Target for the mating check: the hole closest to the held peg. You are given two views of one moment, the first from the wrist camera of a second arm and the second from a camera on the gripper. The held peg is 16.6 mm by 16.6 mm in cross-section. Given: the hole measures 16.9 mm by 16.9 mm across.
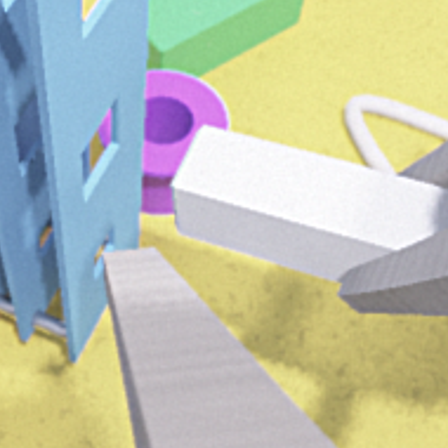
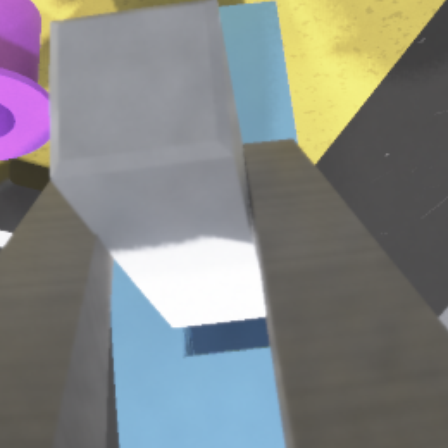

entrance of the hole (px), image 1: (101, 148)
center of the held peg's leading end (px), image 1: (185, 179)
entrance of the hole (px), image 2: (224, 308)
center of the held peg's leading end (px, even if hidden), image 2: (216, 276)
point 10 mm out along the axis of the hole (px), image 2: (220, 291)
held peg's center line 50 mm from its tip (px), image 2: (172, 174)
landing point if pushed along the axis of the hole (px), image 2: (225, 312)
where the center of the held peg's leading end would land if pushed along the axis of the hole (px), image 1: (101, 147)
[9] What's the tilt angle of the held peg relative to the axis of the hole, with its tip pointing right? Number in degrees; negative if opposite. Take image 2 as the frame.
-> 3
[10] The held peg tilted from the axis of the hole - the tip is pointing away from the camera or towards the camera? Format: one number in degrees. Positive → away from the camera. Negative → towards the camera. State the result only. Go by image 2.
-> 7
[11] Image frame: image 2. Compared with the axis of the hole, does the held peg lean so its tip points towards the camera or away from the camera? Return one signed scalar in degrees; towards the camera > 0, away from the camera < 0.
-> -7
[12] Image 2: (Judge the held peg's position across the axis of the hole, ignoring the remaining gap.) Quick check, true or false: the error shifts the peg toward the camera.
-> True
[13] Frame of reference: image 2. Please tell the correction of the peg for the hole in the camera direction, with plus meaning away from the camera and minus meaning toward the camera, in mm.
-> +0.8 mm
